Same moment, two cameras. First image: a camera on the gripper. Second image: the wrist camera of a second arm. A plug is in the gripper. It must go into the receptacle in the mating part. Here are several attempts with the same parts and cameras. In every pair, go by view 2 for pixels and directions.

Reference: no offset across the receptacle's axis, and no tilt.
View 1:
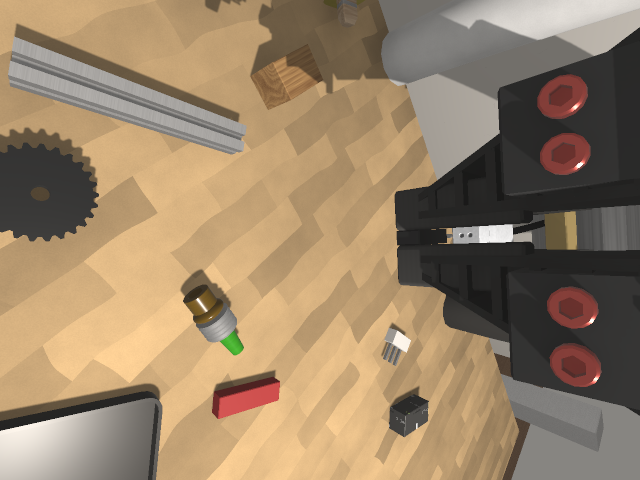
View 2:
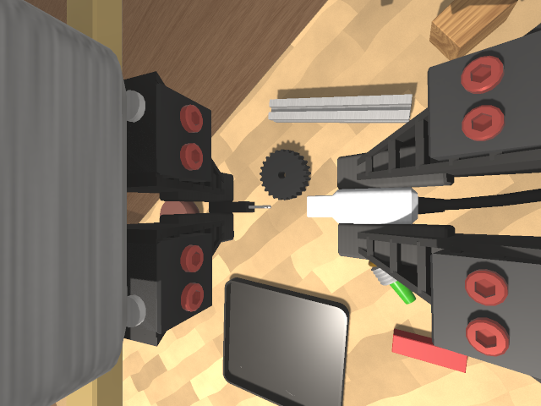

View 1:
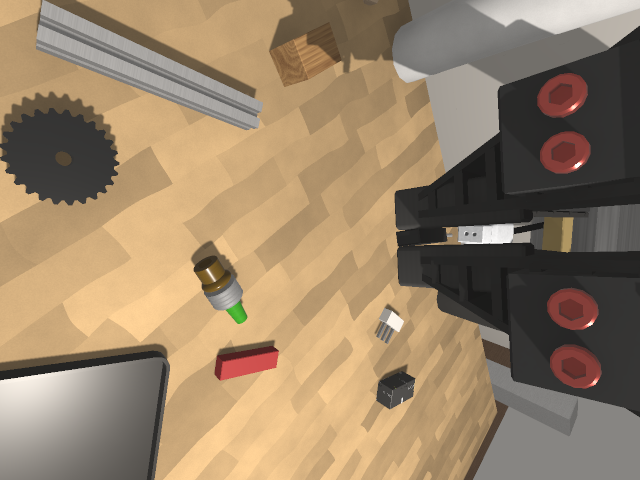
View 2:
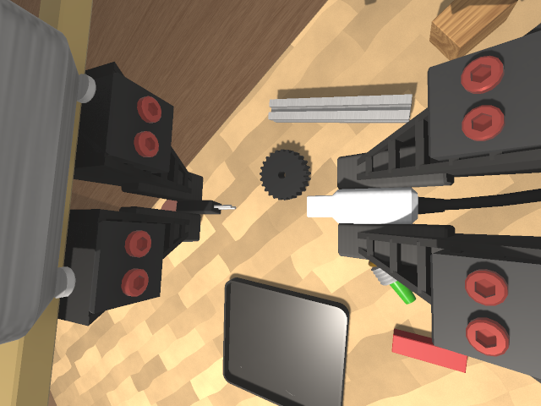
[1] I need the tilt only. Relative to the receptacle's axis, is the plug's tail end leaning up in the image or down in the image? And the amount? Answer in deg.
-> 0°
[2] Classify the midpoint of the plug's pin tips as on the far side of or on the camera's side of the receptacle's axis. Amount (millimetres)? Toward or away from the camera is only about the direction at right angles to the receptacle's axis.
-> Camera's side, 2.9 mm
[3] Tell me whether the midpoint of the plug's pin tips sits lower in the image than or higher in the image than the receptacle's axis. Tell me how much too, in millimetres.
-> 0.0 mm
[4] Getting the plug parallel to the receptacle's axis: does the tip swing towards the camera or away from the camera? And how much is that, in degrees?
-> 0°
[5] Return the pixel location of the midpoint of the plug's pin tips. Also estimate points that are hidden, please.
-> x=233, y=207

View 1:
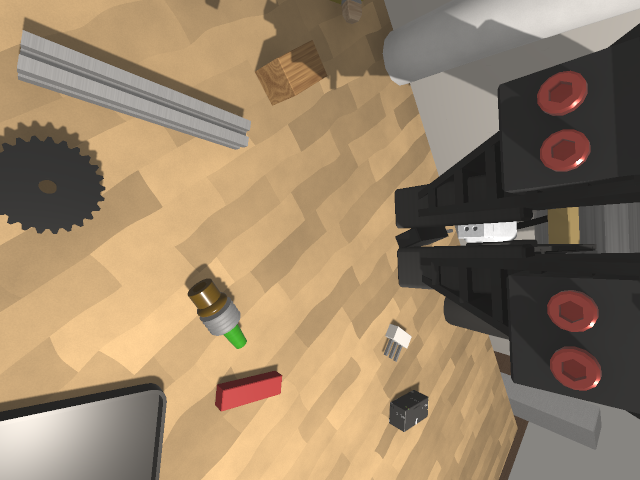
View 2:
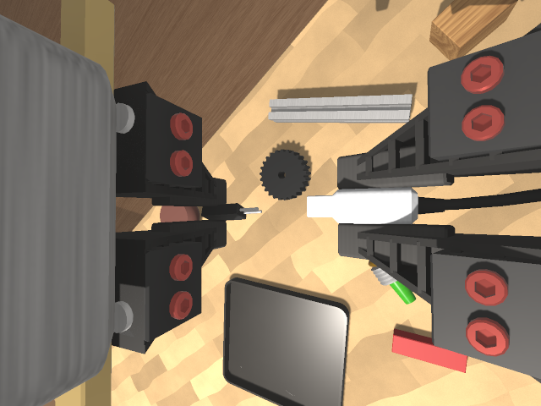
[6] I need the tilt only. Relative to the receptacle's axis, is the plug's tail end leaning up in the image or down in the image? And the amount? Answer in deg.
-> Down, 3°
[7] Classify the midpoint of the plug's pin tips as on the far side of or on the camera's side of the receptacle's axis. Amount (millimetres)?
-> 0.0 mm
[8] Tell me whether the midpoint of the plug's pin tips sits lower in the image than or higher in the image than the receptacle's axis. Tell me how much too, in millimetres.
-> Lower, 1.0 mm
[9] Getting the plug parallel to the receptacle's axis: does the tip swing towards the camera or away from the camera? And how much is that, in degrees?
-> Away, 1°
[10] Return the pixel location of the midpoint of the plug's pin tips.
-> x=259, y=210

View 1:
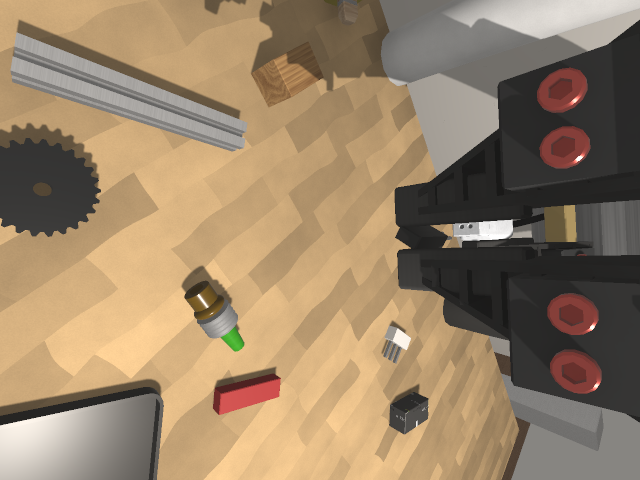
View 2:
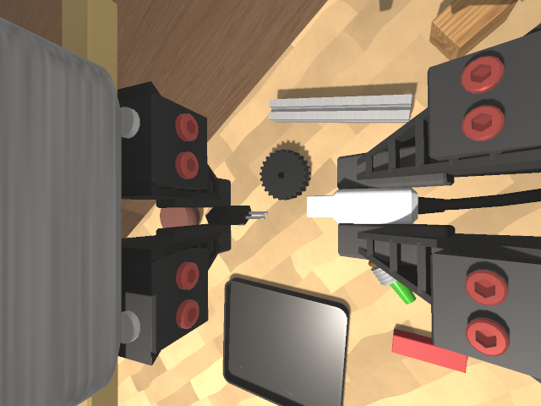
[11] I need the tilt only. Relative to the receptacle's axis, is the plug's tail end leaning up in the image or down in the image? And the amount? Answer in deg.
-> 0°
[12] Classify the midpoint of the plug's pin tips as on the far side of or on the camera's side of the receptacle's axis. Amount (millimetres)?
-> Camera's side, 0.2 mm
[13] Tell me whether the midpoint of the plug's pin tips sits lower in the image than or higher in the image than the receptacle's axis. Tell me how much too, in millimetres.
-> Lower, 2.6 mm
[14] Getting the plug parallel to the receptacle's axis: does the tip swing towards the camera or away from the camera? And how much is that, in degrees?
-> 0°
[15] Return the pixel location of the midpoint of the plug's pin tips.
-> x=265, y=215

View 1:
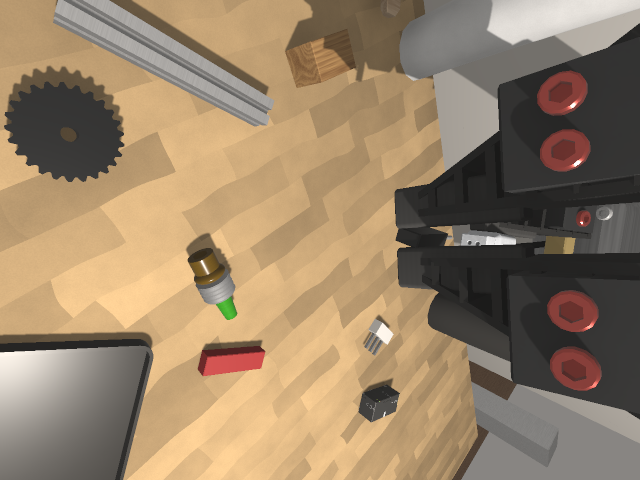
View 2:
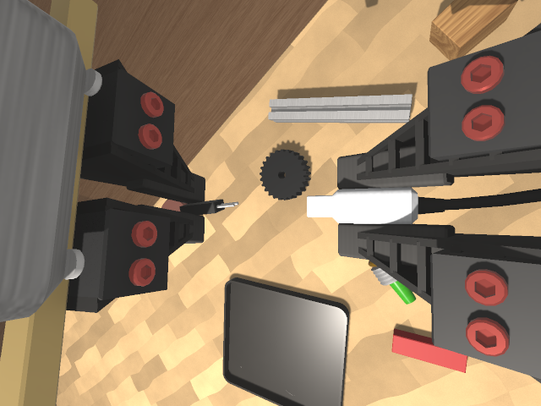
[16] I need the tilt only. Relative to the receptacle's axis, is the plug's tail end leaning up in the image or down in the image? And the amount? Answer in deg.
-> Down, 5°
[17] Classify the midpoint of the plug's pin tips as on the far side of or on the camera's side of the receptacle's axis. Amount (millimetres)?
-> Camera's side, 1.4 mm
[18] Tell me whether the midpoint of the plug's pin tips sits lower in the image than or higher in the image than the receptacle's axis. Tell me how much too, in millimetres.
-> Higher, 1.0 mm
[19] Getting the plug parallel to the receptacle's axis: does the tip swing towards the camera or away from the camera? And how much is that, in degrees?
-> 0°
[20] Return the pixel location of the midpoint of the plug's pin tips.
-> x=236, y=204
